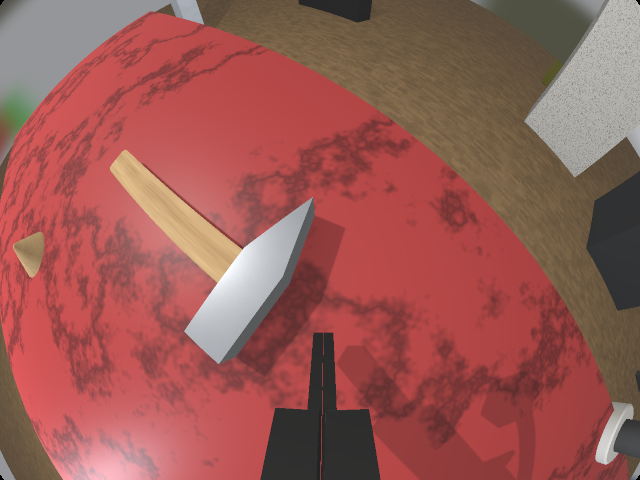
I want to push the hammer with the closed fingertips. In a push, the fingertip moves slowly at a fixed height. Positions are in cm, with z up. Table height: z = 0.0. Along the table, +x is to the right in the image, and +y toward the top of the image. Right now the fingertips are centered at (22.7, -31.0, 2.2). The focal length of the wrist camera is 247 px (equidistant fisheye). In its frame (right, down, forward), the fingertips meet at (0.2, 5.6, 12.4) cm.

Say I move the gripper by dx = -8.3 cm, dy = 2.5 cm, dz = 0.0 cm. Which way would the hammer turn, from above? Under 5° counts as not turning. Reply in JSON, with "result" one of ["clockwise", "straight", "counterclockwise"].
{"result": "clockwise"}
